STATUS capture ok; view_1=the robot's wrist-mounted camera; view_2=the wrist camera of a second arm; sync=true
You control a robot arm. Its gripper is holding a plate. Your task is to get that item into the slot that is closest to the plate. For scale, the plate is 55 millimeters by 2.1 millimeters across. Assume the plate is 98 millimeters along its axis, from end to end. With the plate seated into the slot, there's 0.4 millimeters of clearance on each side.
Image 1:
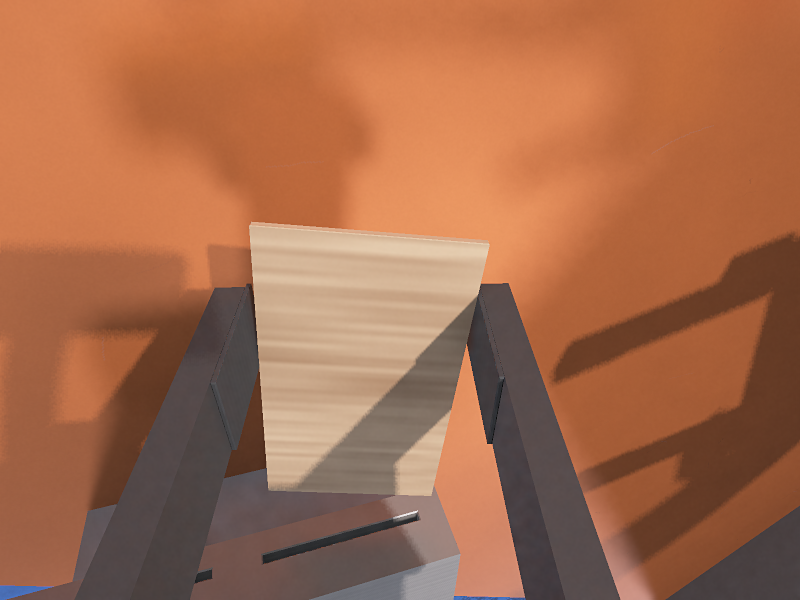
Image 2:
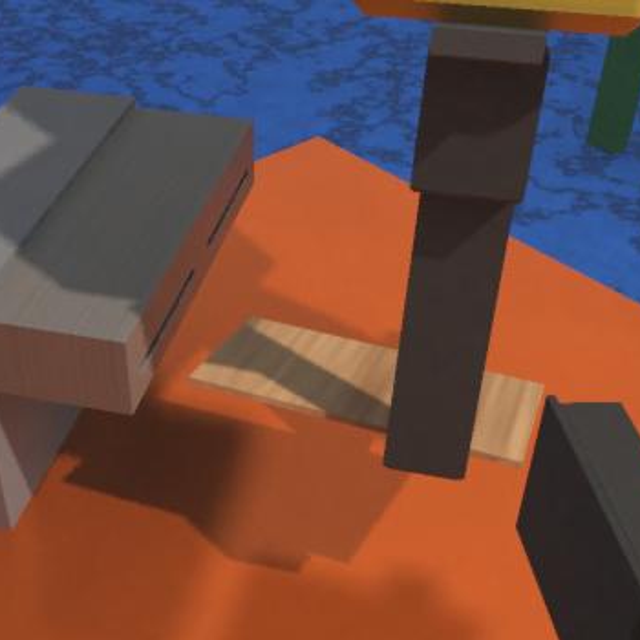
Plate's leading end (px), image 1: (351, 490)
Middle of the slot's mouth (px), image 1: (343, 536)
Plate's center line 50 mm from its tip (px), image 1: (359, 384)
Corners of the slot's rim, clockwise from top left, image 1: (262, 554), (417, 511), (419, 519), (262, 563)
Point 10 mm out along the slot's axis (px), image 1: (341, 521)
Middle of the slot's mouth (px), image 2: (169, 317)
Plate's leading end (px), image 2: (221, 347)
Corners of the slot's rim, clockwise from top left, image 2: (194, 267), (194, 274), (141, 373), (140, 366)
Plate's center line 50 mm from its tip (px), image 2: (373, 384)
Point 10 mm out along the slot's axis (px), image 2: (198, 322)
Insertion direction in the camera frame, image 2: [-0.96, -0.17, 0.22]
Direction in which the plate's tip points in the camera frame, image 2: [-0.93, -0.25, 0.28]
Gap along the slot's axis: 18.7 mm
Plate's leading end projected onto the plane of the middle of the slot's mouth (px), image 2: (165, 338)
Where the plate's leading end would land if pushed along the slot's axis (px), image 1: (353, 520)

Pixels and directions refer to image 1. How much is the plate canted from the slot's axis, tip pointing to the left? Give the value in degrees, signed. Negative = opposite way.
6

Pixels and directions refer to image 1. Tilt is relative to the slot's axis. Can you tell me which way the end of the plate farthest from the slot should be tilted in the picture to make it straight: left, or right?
Left

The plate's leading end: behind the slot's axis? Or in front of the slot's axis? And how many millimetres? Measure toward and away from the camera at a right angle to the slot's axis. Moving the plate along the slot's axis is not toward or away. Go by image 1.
Behind, 5.4 mm

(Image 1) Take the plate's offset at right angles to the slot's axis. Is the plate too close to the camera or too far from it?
Too far

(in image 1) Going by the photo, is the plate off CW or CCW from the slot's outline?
It's off 15° CW.

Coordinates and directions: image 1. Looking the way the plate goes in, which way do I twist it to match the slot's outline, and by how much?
Counterclockwise, 15°

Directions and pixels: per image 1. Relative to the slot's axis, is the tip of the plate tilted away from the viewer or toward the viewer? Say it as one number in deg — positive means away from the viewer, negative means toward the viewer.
-2

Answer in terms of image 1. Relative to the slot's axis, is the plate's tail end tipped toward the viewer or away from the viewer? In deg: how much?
Away, 2°

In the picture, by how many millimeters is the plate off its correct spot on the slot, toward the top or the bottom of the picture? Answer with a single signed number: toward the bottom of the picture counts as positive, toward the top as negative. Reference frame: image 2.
+6.9 mm

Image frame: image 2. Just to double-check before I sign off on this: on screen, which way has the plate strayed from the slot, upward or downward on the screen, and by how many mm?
Downward, 6.9 mm
